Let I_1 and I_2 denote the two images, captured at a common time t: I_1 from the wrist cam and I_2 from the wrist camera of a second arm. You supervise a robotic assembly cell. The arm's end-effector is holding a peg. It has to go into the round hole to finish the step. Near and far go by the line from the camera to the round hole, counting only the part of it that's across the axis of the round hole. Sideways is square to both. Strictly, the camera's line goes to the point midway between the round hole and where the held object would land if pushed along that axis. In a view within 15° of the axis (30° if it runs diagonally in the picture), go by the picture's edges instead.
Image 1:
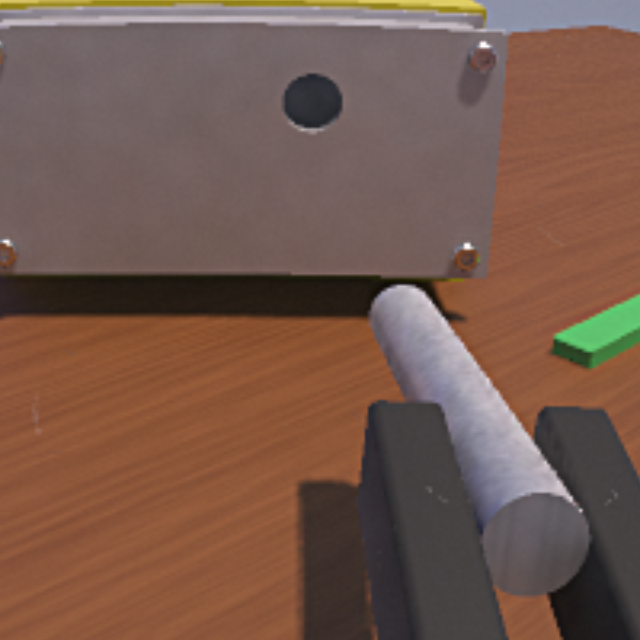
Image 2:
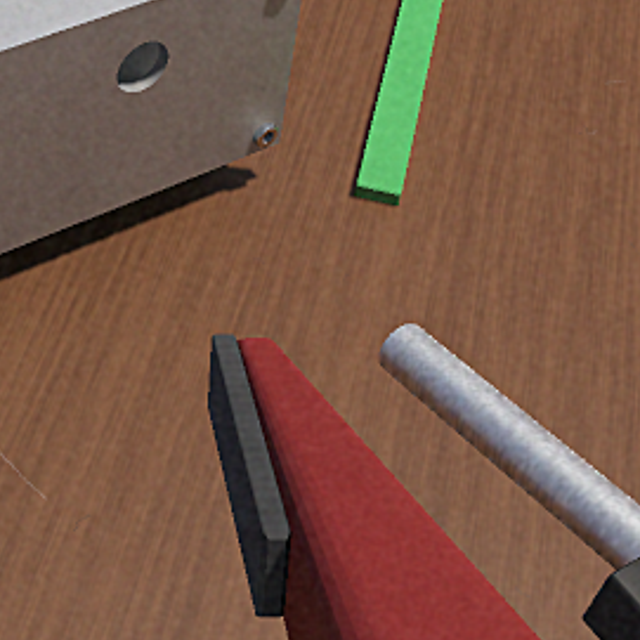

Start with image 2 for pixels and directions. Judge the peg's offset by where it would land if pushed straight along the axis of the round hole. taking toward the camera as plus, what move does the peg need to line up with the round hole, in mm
+19.0 mm

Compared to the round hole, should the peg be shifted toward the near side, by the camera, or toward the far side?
Toward the near side, 19.0 mm.

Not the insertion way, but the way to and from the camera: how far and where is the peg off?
19.0 mm too far from the camera

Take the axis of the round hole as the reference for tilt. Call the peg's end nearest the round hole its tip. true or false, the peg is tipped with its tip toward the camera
false

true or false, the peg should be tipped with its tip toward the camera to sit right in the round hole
true

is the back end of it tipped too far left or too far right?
right

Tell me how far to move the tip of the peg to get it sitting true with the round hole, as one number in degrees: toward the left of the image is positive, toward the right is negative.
-5°

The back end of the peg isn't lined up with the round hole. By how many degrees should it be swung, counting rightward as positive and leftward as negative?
-5°
